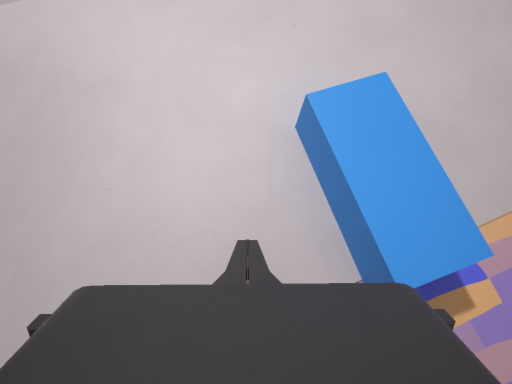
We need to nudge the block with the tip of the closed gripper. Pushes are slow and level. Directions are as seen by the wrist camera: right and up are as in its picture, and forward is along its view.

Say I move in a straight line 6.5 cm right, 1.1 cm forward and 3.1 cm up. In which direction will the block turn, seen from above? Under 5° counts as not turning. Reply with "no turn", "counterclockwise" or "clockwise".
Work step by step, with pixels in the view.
The push goes from (247, 244) to (355, 189).
In the view, it goes mostly right.
The center of mass is at (375, 179). Projected to the push's height, it's at (368, 184).
The push's line passes through the center of mass.
Pushing right, through the center of mass, slides it with almost no turn.
Answer: no turn
